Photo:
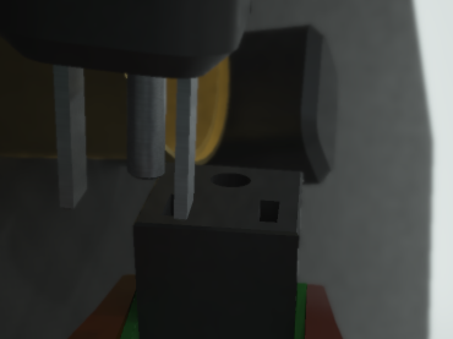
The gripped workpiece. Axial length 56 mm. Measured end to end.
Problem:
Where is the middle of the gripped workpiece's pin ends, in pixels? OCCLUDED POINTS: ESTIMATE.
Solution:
(137, 190)
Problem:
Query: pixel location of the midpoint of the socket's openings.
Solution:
(226, 194)
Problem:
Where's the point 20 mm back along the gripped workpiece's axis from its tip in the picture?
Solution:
(137, 26)
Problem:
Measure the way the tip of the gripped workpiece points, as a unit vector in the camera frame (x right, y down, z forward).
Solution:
[-0.15, 0.88, 0.46]
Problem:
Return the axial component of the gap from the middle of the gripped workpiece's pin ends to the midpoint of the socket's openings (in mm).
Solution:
5.3 mm
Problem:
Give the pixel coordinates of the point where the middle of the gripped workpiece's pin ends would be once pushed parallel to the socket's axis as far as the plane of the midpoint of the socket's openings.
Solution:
(139, 229)
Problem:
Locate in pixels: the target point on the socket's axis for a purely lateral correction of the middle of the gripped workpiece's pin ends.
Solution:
(226, 159)
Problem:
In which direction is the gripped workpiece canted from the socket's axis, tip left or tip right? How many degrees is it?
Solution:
left, 3°
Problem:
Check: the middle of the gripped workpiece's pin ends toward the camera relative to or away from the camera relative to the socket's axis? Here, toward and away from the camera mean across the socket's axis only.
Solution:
toward
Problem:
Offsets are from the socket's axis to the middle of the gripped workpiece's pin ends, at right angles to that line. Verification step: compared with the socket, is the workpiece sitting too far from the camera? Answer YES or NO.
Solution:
NO
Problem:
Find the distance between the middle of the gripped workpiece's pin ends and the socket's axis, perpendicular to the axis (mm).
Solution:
16.9 mm
